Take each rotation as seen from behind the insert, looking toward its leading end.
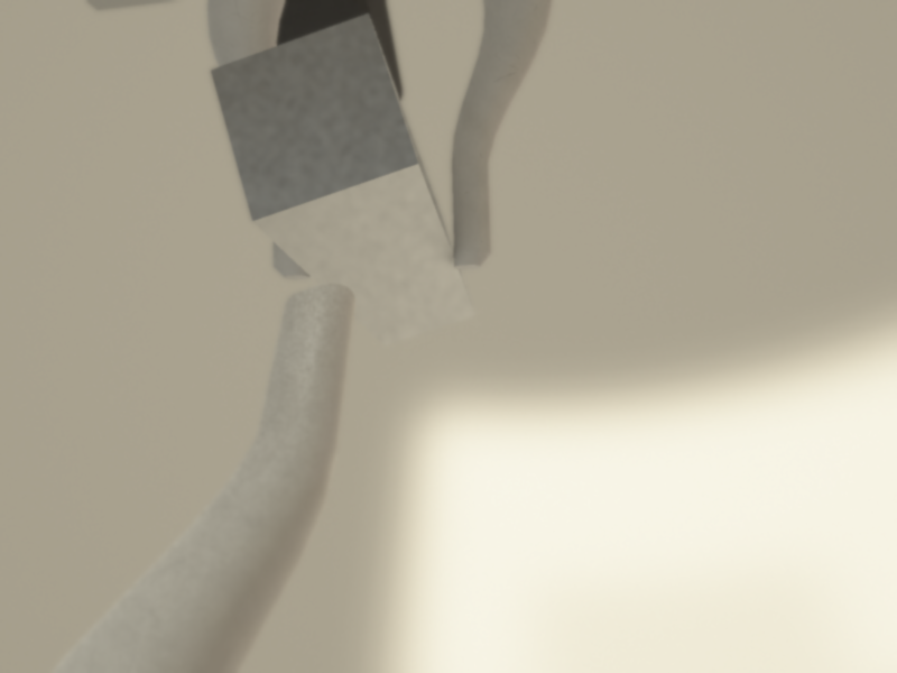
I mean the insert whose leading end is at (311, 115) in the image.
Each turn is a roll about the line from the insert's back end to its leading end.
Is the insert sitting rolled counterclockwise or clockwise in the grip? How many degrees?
Clockwise, 17°
